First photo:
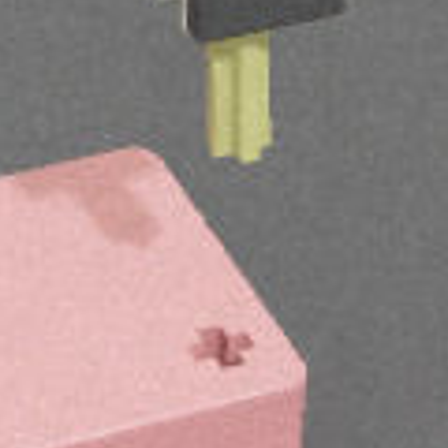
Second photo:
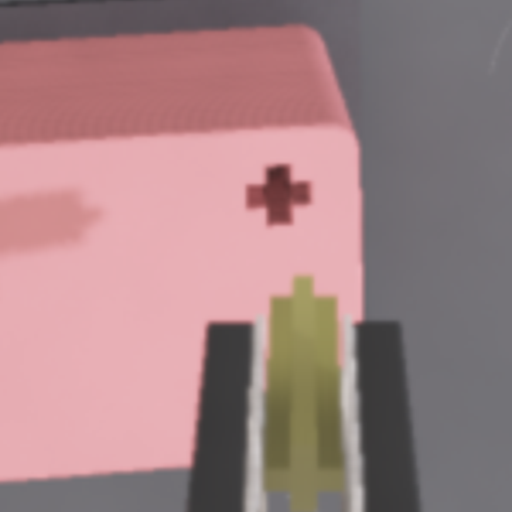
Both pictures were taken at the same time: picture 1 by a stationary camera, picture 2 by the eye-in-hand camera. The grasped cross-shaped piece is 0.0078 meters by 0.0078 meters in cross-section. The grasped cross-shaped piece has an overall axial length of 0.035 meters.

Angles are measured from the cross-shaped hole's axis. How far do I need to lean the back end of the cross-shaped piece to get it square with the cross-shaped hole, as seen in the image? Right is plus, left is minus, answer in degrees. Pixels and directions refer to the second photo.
6°
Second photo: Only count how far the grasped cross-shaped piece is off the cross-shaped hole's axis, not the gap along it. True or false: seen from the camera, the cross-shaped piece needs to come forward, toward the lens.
False
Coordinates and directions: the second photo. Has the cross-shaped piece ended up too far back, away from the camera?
No
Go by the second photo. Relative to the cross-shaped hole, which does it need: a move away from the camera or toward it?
away
